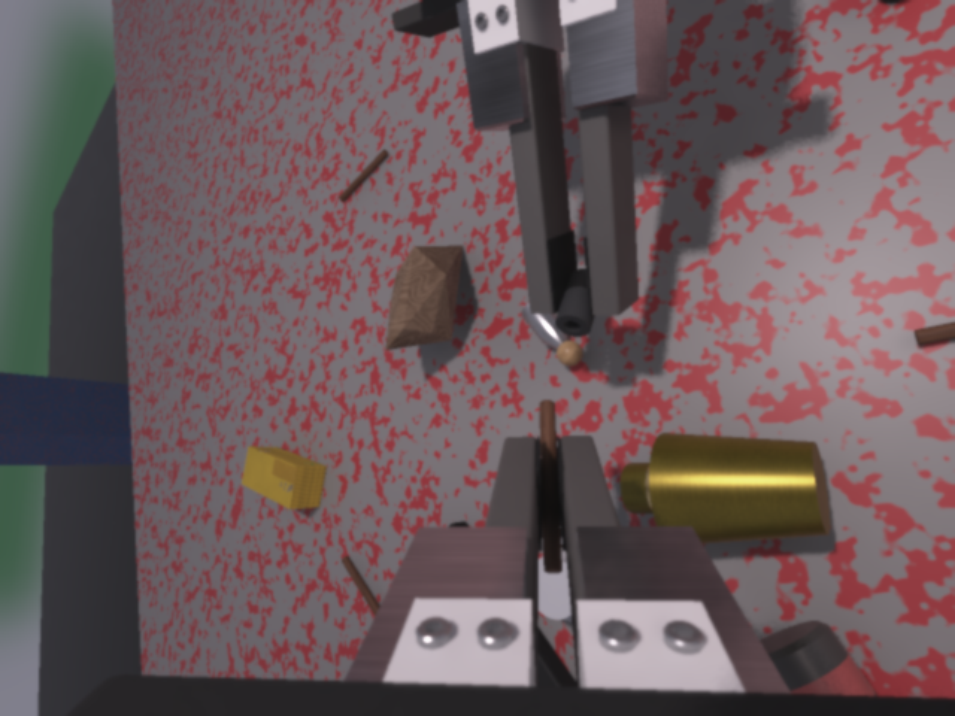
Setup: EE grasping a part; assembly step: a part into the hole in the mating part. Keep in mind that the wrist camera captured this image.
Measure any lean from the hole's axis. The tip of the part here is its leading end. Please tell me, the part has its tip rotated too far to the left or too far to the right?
Too far to the left.
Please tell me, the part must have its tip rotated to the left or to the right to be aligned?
To the right.
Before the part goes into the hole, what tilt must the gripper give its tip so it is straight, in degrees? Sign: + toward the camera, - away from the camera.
+3°
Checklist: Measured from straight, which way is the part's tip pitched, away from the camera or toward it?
The tip is pitched 3° away from the camera.
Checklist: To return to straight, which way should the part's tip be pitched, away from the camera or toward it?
The tip should be pitched 3° toward the camera.
